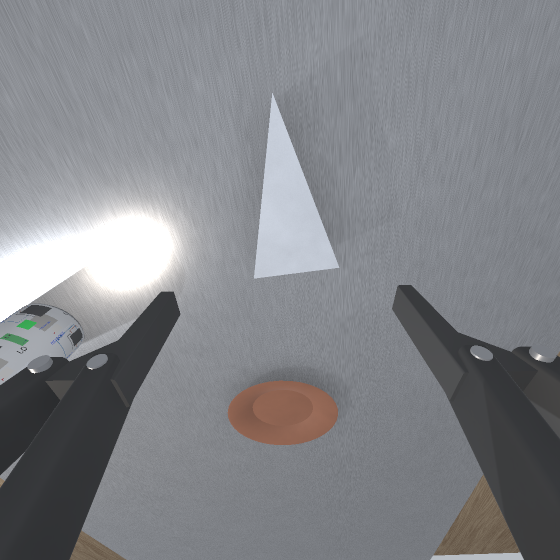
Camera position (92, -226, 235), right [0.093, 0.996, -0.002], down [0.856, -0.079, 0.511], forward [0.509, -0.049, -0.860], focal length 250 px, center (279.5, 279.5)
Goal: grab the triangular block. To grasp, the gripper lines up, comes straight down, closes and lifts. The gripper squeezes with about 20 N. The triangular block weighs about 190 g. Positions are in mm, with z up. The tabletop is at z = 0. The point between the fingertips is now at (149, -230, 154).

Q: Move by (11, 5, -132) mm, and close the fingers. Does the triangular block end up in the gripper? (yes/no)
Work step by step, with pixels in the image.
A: Open fingertips: (240, 224) and (338, 221)
Their height above the table: 22 mm
Way in: clear.
The fingers overlap it by 22 mm from their tips.
Width at the pads: 55 mm
Once gripped, the pads press on it about 15° from head-on.
Weight: about 190 g
Center of mass: (289, 217), 5 mm horizontally from the middle of where it's gripped
The pads can hold that.
Answer: yes
